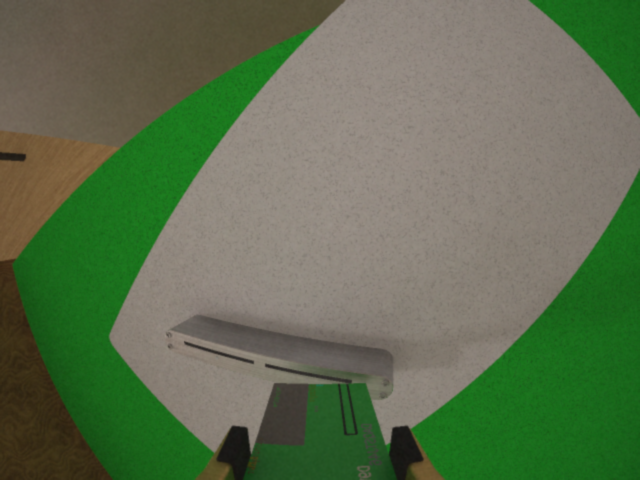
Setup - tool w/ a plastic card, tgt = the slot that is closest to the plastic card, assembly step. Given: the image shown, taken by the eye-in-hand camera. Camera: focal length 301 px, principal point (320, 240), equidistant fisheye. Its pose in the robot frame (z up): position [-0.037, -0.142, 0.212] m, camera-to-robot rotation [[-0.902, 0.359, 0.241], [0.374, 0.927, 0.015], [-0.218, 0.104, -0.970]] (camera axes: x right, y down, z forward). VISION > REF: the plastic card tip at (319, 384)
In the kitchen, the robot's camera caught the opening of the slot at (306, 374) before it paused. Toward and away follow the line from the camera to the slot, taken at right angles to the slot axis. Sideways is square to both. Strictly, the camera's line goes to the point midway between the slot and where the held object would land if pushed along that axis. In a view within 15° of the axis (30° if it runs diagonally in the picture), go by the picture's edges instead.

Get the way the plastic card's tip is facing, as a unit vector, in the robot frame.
[0.24, 0.02, -0.97]
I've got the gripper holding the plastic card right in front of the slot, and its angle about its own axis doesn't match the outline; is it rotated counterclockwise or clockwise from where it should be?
It's rotated 5.1° counterclockwise from where it should be.
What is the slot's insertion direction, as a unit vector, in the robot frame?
[0.00, 0.00, -1.00]
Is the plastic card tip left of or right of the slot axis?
right
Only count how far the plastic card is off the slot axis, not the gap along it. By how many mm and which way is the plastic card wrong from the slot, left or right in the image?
9.7 mm right
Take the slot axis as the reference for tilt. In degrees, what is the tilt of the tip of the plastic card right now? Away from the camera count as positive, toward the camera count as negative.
+10.3°
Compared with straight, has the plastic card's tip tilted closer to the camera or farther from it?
Farther from the camera.
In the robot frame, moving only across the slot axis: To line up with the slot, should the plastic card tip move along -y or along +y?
-y
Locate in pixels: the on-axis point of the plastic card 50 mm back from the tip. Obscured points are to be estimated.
(319, 433)
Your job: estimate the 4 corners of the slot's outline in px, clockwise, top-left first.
(264, 363), (352, 379), (351, 383), (264, 366)
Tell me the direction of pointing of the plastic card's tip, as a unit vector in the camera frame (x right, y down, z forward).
[0.00, 0.00, 1.00]
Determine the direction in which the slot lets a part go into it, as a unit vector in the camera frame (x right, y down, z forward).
[0.22, -0.10, 0.97]
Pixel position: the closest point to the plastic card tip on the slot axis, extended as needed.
(303, 381)
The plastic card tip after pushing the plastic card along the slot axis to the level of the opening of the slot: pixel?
(322, 377)
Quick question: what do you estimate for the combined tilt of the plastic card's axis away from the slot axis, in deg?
14.0 deg
